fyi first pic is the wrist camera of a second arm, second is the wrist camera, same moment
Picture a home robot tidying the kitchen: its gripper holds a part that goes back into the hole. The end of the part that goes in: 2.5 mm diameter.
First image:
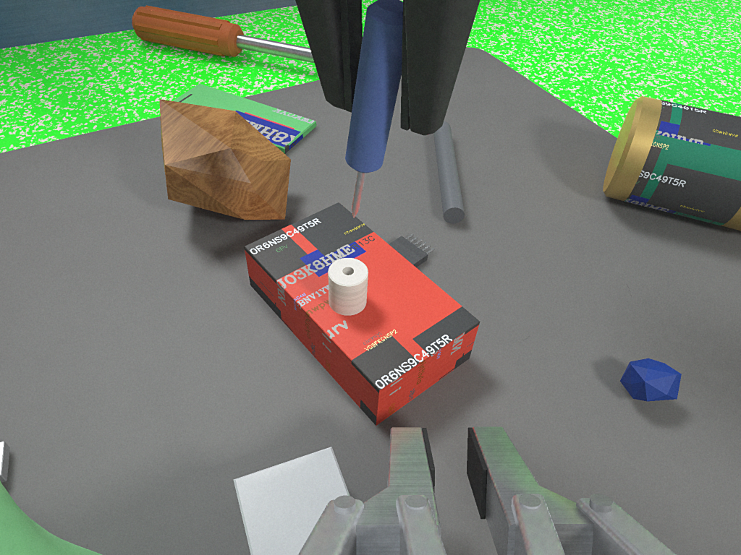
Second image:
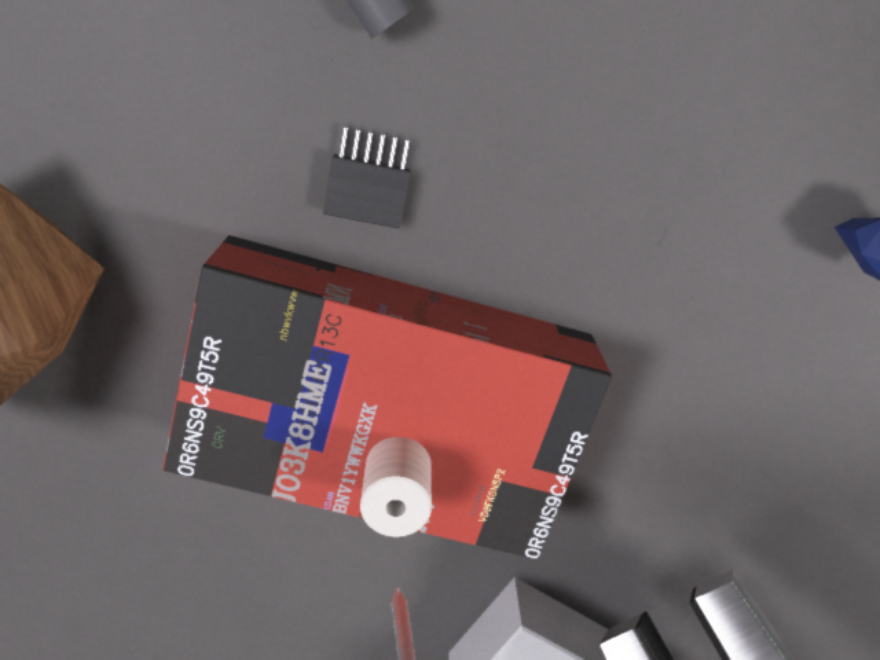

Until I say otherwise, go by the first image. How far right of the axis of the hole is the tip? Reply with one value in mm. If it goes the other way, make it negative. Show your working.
Tip at (353, 217), hole at (348, 271)
Gap along the axis ≈ 23.9 mm
Pushed straight in, it lands at (352, 271)
Its miss has a component of 4.1 px right
Scale that way ≈ 2.94 px/mm
Offset = 4.1 / 2.94 = 1.4 mm
Answer: 1.4

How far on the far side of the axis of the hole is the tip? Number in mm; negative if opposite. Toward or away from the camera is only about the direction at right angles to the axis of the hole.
0.0

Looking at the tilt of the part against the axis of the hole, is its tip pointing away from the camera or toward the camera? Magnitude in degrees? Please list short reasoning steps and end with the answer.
Tip at (353, 217)
50 mm back along its center line: (379, 71)
If it were straight, that would be at (358, 62)
The difference has a component of 6.6 px toward the camera
At about 1.9 px/mm, that's 6.6 / 1.9 = 3.5 mm
Its rear end leans asin(3.5 / 50) = 4° that way, so its tip points away from the camera
Answer: away, 4°

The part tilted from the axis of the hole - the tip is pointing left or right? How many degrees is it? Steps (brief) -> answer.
Tip at (353, 217)
50 mm back along its center line: (379, 71)
If it were straight, that would be at (358, 62)
The difference has a component of 21.5 px right
At about 4.07 px/mm, that's 21.5 / 4.07 = 5.3 mm
Its rear end leans asin(5.3 / 50) = 6° that way, so its tip points left
Answer: left, 6°

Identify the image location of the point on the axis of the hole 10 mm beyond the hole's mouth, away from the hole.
(348, 249)

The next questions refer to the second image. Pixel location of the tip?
(397, 587)

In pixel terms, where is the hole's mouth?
(395, 508)

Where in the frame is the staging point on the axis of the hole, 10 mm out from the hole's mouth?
(393, 540)

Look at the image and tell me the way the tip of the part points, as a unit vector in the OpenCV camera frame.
[-0.14, -0.37, 0.92]

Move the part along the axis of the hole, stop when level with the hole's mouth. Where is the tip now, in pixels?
(401, 504)

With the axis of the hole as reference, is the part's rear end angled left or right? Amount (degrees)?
right, 7°

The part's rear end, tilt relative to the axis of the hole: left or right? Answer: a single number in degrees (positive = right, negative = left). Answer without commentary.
7
